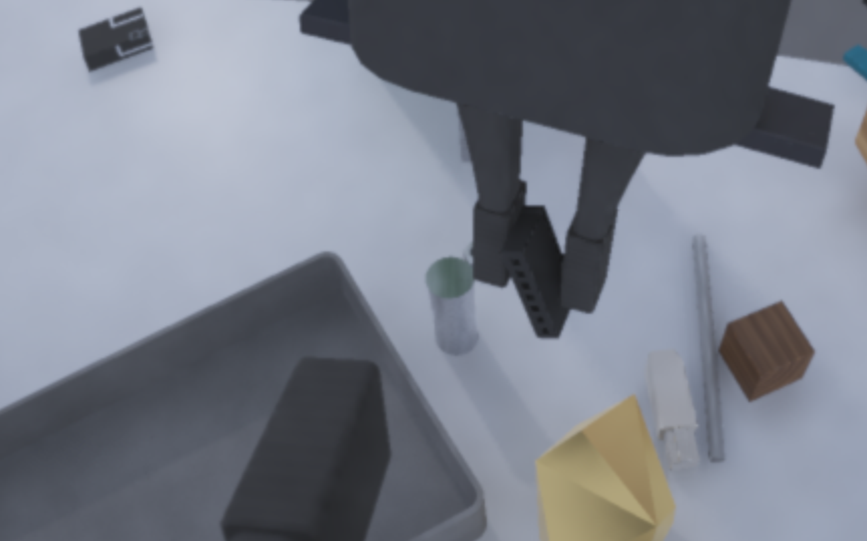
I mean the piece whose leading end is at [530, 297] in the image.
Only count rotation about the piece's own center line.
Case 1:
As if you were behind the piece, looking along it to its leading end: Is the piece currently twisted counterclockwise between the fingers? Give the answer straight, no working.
No

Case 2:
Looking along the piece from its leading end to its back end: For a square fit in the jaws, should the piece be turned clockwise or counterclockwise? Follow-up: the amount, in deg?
Clockwise, 21°

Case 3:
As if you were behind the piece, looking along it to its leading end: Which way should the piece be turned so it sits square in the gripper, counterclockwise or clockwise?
Counterclockwise
